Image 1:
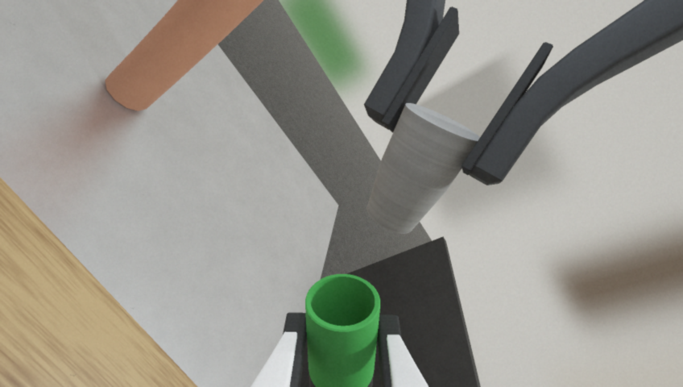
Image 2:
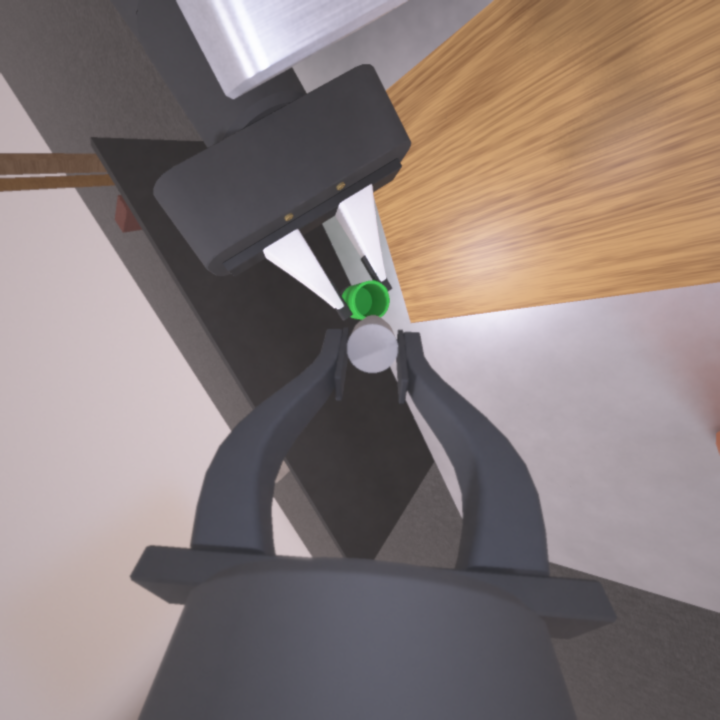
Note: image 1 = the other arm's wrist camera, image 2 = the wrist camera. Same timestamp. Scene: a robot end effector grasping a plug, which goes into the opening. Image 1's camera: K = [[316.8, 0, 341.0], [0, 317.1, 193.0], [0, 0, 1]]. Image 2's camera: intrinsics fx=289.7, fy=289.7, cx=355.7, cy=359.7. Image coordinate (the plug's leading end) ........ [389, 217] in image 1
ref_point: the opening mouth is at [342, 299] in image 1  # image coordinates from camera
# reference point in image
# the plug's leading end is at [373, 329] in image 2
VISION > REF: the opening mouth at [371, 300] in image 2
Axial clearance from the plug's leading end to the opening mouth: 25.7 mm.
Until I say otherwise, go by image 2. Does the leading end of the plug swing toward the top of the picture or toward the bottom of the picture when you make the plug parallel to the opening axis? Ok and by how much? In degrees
down, 12°

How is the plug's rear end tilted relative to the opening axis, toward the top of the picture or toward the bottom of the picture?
down

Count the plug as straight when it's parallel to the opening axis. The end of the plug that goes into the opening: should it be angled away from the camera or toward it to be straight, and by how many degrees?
Toward the camera, 17°

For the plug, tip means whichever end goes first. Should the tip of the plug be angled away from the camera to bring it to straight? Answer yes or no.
no

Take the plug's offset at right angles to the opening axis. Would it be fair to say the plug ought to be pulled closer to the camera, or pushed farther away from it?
pushed

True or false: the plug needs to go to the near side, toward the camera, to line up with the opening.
False
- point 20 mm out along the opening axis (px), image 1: [343, 249]
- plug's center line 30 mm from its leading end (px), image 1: [437, 130]
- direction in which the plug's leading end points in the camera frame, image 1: [-0.36, 0.81, 0.45]
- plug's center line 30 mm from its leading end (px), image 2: [372, 347]
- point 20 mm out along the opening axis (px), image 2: [382, 300]
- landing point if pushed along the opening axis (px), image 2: [360, 326]
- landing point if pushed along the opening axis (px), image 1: [383, 279]
